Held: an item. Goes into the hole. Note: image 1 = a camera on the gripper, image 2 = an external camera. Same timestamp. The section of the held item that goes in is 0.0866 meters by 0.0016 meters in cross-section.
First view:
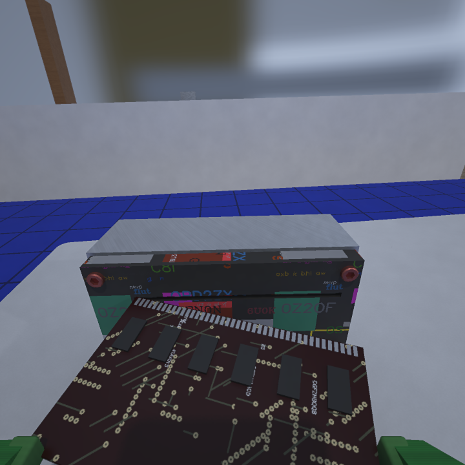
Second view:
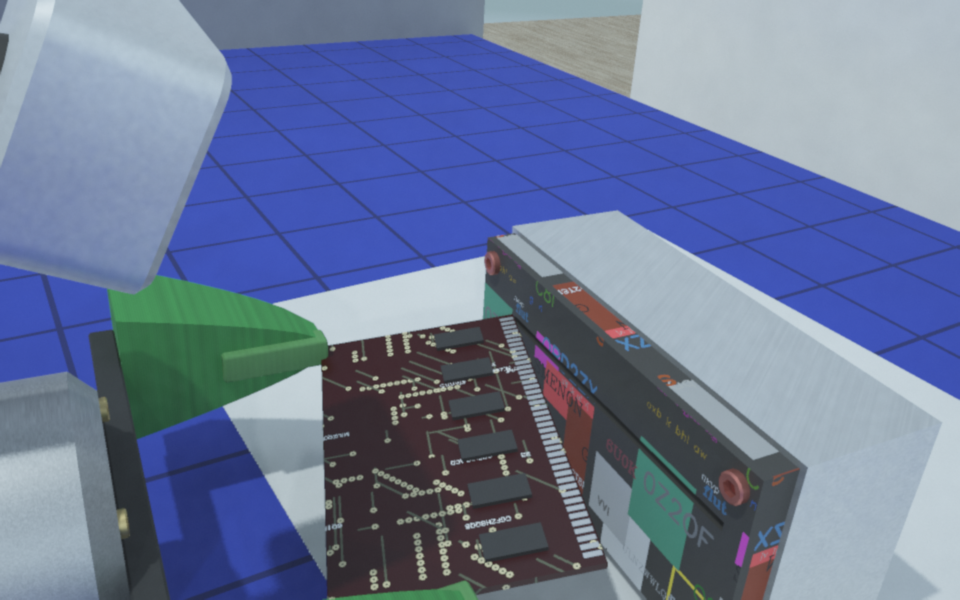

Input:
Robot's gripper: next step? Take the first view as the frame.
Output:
Swing the item's tail end 16.1 degrees right and 8.7 degrees to the near side, pivoting on its leading end. Then guide it straight in.
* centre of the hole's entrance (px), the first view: (237, 297)
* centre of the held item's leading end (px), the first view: (237, 320)
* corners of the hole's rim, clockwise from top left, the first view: (137, 297), (338, 292), (337, 297), (138, 301)
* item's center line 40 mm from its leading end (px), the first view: (197, 449)
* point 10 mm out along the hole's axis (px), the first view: (237, 314)
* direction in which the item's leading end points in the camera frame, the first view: [0.27, -0.55, 0.79]
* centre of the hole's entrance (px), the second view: (600, 405)
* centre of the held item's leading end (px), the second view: (551, 417)
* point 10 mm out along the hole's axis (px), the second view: (564, 414)
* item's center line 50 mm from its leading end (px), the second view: (332, 457)
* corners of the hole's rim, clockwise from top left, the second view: (516, 317), (719, 518), (717, 526), (516, 325)
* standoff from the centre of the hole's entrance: 13 mm
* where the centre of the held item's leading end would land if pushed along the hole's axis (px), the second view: (600, 404)
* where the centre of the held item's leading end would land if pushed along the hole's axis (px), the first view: (237, 296)

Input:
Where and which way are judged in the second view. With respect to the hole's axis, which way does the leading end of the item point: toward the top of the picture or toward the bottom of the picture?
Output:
down

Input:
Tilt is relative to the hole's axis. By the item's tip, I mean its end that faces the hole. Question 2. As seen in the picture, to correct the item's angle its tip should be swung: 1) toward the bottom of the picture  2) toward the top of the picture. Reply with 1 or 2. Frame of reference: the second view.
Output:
2
